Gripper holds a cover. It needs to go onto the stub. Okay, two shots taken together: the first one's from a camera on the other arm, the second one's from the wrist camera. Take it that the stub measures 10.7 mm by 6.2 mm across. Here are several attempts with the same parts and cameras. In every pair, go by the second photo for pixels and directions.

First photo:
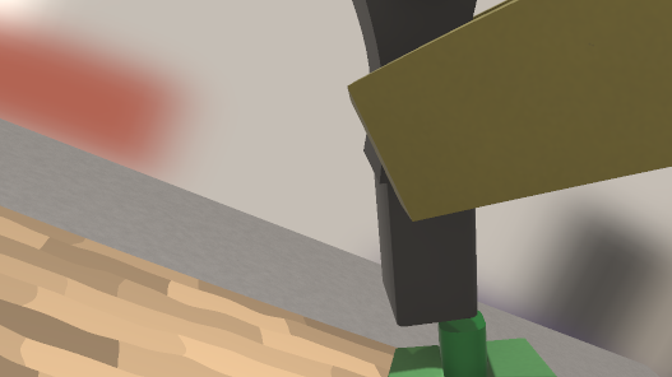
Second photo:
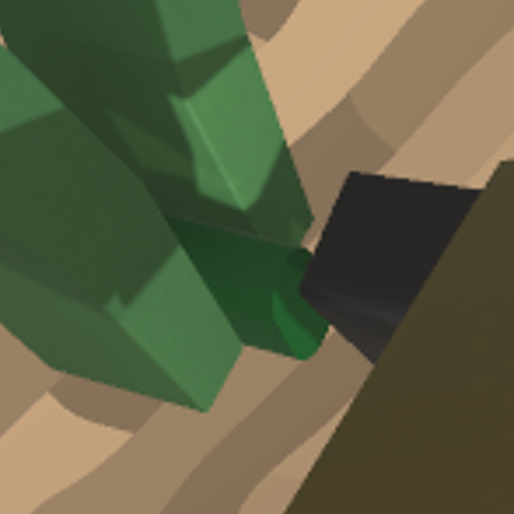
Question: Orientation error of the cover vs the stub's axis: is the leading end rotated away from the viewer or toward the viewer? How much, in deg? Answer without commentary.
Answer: away, 9°
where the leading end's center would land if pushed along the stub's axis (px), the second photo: [332, 268]

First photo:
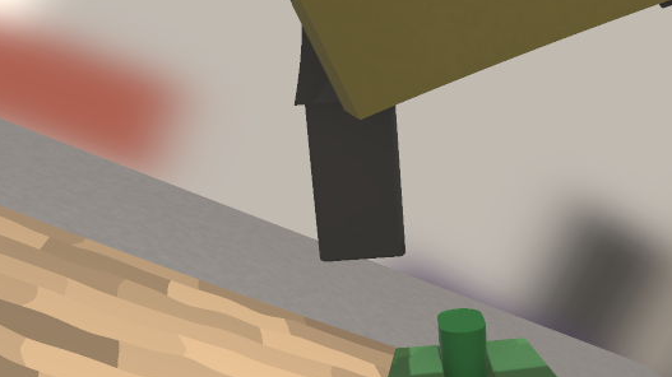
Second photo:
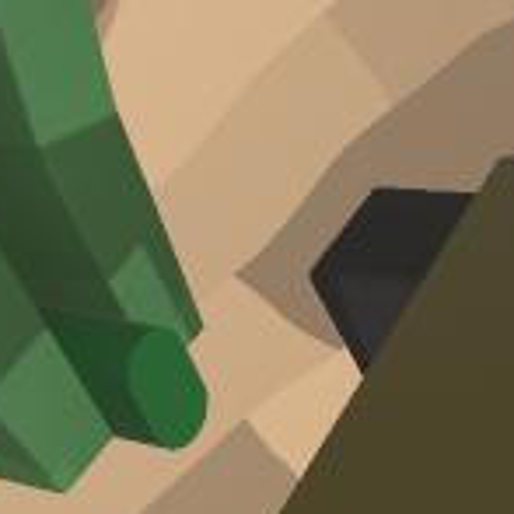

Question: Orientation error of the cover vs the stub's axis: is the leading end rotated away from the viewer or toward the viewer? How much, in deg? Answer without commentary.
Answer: away, 4°
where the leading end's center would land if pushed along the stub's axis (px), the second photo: [254, 280]
